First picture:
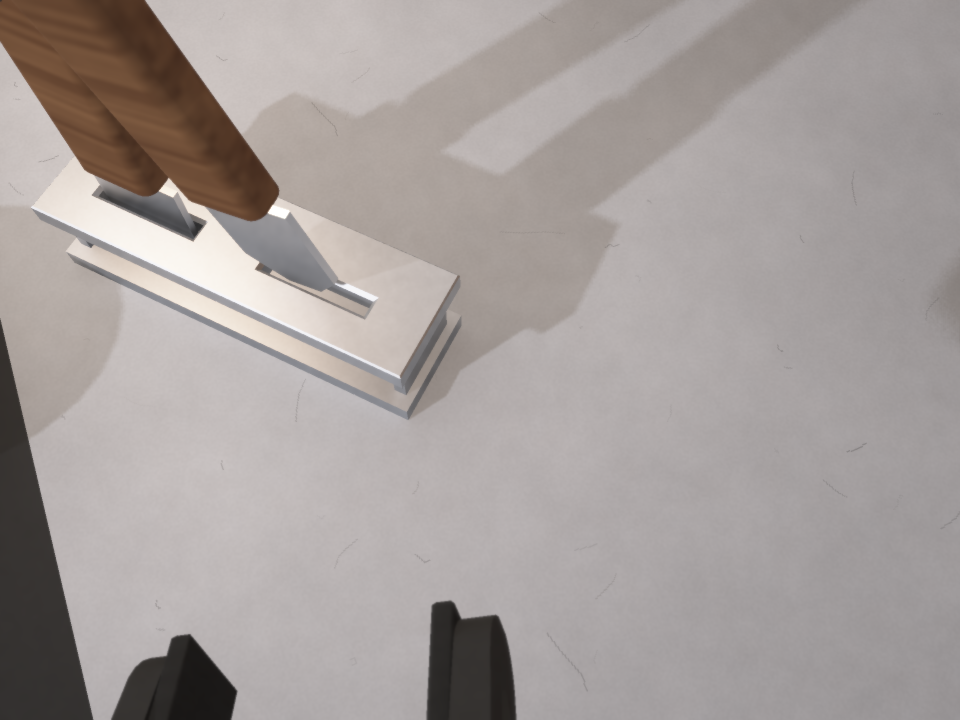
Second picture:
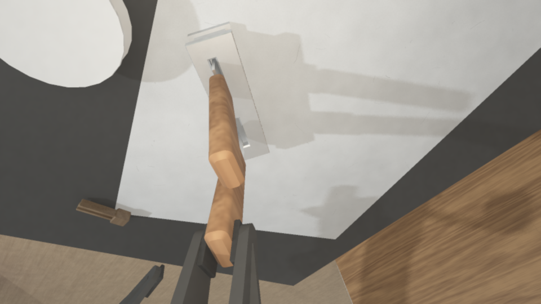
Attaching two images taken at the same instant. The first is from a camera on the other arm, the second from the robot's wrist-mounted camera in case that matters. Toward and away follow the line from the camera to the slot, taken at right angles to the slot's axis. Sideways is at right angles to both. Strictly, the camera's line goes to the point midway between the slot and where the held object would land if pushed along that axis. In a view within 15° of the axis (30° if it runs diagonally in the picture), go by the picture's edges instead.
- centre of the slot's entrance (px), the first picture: (316,283)
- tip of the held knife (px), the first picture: (306,284)
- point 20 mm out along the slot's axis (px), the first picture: (299,233)
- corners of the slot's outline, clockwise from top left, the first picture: (270,253), (372,299), (363,314), (260,267)
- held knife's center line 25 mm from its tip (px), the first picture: (253,219)
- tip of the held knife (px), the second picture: (238,133)
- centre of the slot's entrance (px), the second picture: (241,133)
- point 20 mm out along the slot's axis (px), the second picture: (244,150)
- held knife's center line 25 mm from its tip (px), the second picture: (236,149)
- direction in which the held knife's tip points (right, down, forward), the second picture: [-0.05, -0.48, 0.87]
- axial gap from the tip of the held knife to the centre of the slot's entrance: 1 mm
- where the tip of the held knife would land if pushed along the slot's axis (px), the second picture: (238,132)
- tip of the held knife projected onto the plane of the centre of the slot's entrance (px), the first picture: (306,286)
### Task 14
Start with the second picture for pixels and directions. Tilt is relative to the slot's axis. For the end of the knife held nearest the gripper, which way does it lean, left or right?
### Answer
left
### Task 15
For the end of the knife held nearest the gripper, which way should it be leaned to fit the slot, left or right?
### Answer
right
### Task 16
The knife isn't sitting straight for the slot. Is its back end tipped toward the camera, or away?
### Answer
Toward
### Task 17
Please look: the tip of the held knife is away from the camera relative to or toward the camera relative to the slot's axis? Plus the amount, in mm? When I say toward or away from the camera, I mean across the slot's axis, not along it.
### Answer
1 mm toward
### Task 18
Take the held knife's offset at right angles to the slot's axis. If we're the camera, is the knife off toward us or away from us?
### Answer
toward us
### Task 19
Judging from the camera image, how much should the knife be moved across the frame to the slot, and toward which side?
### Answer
2 mm toward the right
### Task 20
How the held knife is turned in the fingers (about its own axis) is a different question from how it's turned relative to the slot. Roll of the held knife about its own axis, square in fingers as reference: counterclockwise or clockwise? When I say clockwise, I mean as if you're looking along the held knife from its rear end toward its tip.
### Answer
counterclockwise
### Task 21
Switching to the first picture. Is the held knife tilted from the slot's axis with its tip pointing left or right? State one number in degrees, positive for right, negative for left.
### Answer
12.0
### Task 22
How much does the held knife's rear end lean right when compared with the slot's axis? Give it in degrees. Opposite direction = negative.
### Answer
-12.0
